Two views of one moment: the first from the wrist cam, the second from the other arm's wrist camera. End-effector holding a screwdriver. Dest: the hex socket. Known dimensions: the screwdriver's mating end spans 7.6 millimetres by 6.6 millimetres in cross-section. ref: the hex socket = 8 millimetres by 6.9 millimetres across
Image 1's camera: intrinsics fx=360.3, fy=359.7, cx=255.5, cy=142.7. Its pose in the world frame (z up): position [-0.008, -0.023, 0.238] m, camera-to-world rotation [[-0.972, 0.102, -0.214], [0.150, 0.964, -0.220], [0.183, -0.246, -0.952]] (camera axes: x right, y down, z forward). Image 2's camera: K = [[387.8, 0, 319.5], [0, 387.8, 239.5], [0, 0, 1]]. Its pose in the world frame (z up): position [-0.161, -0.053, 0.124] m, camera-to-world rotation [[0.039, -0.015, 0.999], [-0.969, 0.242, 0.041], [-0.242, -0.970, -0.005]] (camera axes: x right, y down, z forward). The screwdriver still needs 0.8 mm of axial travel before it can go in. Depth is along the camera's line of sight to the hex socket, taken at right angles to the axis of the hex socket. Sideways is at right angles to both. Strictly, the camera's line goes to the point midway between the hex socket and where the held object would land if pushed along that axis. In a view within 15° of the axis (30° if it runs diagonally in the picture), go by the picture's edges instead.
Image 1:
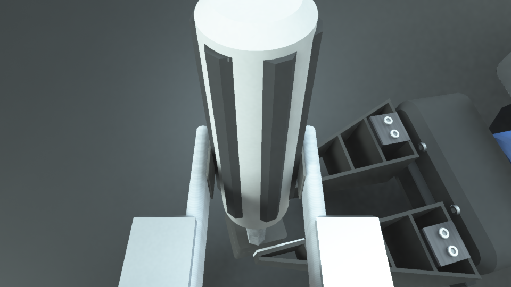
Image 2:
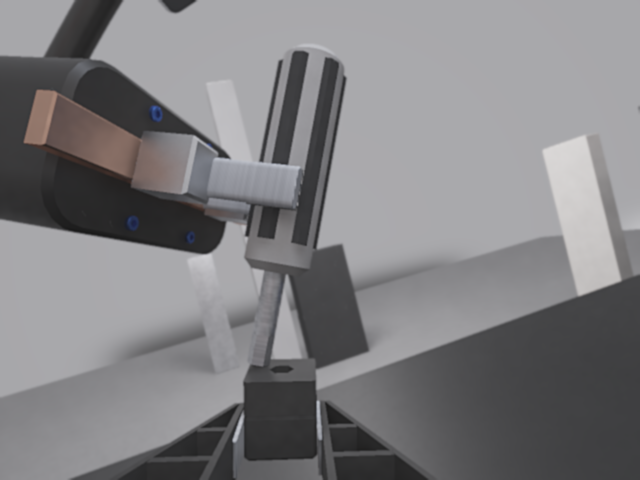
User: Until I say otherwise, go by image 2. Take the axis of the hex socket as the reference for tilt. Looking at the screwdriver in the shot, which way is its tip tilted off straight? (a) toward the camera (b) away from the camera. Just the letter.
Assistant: a
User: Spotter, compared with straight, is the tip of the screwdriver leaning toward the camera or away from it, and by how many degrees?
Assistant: Toward the camera, 5°
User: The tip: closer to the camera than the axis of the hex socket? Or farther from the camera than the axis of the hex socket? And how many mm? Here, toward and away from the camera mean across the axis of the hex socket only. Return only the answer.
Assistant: Farther, 4 mm
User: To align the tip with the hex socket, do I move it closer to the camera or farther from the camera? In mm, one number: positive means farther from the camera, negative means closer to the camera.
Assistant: -4
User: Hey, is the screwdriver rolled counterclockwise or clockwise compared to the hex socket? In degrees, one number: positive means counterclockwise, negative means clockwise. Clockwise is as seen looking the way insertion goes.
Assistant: -1
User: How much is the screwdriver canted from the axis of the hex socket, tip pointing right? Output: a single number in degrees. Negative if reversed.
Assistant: -11
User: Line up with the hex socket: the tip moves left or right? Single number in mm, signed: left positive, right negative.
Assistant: -8
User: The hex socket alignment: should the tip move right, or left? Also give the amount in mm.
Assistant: Right, 8 mm
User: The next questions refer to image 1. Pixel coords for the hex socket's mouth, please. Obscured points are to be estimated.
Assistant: (257, 217)
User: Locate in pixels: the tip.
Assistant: (256, 237)
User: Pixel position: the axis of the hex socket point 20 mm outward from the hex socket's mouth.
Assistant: (265, 202)
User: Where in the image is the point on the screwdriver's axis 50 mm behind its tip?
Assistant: (256, 172)
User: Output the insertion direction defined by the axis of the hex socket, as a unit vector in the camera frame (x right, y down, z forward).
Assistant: [-0.14, 0.46, 0.87]
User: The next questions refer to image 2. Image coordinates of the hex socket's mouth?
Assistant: (281, 369)
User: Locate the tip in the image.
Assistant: (258, 364)
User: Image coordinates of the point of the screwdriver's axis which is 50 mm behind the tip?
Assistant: (285, 215)
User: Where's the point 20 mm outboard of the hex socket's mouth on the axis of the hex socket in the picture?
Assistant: (281, 307)
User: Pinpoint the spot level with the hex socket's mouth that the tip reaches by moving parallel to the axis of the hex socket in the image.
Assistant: (258, 366)
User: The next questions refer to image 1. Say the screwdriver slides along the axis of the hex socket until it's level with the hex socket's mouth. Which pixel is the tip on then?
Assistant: (255, 237)
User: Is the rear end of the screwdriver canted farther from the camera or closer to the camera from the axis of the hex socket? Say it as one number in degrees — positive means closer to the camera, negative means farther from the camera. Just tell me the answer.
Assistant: -4
